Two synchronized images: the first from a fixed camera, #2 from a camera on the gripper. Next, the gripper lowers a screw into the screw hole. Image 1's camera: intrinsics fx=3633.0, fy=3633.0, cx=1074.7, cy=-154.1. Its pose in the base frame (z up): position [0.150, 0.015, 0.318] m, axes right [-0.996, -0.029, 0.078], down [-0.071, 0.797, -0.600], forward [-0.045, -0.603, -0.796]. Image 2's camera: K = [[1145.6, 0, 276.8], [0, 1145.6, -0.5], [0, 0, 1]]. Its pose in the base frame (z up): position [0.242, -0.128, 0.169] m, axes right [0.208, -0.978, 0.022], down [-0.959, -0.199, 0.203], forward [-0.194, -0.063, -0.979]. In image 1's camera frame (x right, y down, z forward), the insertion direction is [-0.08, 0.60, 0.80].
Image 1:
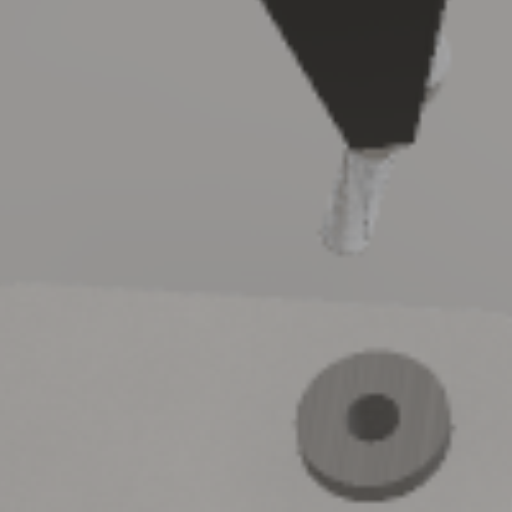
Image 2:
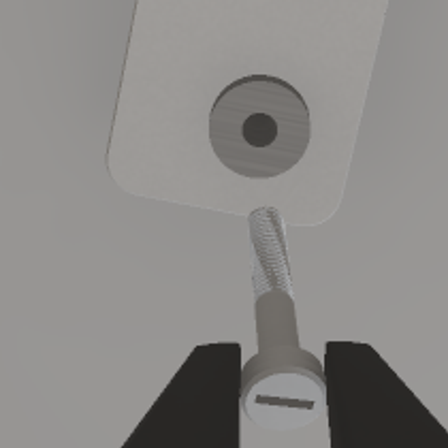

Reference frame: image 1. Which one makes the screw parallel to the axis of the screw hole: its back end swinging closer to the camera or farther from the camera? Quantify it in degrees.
closer, 2°
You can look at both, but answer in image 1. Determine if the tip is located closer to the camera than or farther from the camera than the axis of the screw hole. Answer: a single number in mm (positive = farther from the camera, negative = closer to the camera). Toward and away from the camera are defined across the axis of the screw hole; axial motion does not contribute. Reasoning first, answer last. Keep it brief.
Image 1: tip at x=344, y=237, screw hole at x=372, y=417
Image 2: tip at x=265, y=220, screw hole at x=259, y=130
Let g be the gap along the axis, d the offset away from image 1's camera, and s the offset to the right in image 1
s ≈ 0.0 mm
In image 1 it looks 15.0 mm out along the axis: 0.48 g + 0.88 d = 15.0
In image 2 it looks 0.4 mm across the axis (right is positive): 1.0 d + 0.05 s = 0.4
Solving: g = 30.5 mm, d = 0.4 mm
Answer: 0.4
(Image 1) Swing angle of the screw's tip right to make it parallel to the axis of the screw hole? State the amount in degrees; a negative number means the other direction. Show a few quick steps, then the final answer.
Tip at x=344, y=237
10 mm back along its center line: x=365, y=166
If it were straight, that would be at x=333, y=173
The difference has a component of 32.7 px right
At about 12.63 px/mm, that's 32.7 / 12.63 = 2.6 mm
Its back end leans asin(2.6 / 10) = 15° that way, so its tip points left
Answer: 15
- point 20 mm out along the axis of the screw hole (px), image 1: x=354, y=306
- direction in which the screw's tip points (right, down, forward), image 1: [-0.32, 0.65, 0.69]
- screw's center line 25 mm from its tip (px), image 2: x=283, y=396
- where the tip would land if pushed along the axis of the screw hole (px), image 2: x=262, y=130
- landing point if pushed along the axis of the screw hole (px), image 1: x=372, y=413
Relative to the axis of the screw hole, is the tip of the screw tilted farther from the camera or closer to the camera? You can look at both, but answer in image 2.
closer
